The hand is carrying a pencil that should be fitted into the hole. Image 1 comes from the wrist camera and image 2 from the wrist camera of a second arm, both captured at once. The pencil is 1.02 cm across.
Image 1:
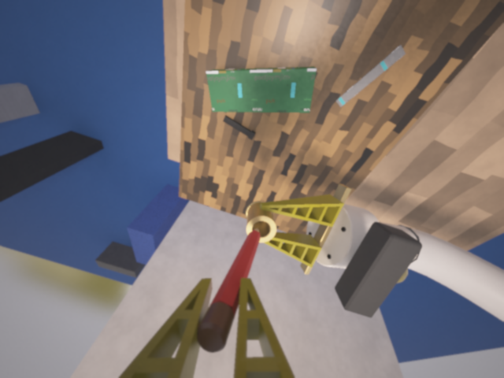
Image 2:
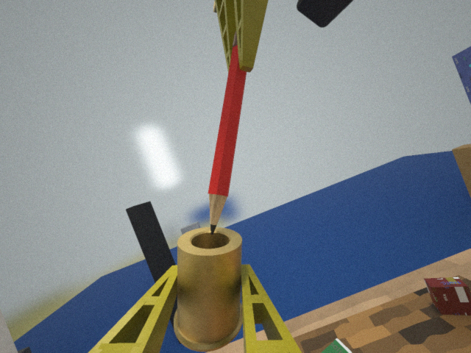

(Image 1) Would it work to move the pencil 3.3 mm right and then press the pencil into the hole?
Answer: Not yet. Tilt the pencil's back end 9° right and 12° farther from the camera, pivoting on its leading end. Then make that move, and push it straight in.
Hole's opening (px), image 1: x=261, y=229
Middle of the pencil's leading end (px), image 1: x=257, y=228
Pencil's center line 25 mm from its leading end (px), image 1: x=253, y=239
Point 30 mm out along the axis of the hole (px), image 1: x=263, y=250
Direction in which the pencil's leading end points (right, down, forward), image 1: [0.17, -0.10, 0.98]
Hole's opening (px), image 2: x=210, y=238
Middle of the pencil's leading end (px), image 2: x=211, y=234
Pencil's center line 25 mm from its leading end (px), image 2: x=220, y=180
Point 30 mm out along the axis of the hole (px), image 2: x=211, y=168
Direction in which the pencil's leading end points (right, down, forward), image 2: [-0.14, 0.98, -0.16]
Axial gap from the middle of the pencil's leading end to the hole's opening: 0.3 mm
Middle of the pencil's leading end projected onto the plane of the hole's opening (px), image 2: x=211, y=235
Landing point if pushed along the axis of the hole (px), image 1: x=257, y=228
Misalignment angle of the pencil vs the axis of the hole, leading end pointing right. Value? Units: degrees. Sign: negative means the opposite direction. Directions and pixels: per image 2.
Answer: -9
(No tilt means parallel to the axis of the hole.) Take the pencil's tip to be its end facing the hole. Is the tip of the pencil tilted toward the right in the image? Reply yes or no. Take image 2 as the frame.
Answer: no
